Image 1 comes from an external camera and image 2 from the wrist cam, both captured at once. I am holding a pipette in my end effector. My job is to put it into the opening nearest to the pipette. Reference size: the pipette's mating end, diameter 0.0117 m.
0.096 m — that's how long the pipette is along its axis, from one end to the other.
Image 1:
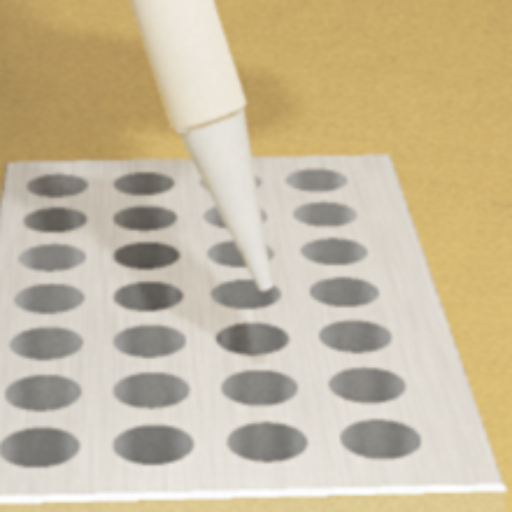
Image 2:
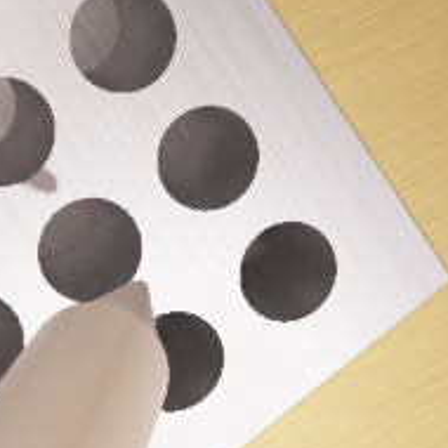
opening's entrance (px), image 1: (259, 387)
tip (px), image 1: (265, 288)
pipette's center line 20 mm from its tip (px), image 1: (229, 179)
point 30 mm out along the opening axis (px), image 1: (261, 232)
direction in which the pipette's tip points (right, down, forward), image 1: [0.31, 0.92, 0.24]
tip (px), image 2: (139, 289)
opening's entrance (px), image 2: (90, 250)
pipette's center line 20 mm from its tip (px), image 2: (114, 337)
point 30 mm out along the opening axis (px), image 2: (152, 308)
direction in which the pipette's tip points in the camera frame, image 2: [0.15, -0.18, 0.97]
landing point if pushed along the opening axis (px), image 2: (99, 252)
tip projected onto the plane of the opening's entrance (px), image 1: (264, 390)

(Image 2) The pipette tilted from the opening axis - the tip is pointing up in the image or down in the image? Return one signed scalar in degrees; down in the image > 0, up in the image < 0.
0

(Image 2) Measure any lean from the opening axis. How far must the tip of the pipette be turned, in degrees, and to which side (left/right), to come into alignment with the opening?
22 degrees, left

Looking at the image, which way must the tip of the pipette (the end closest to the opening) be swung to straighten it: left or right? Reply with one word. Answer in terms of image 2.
left

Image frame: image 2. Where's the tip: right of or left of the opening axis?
right

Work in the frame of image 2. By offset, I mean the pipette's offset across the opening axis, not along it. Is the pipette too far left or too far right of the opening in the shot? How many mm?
Right, 1.2 mm

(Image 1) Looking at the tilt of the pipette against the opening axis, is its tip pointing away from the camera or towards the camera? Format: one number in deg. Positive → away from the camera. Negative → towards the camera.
-12

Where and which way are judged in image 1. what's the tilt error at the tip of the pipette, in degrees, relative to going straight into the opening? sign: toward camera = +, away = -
+12°

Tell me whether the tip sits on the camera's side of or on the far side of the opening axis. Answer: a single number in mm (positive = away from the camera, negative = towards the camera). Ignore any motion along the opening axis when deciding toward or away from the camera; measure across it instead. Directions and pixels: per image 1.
-0.9
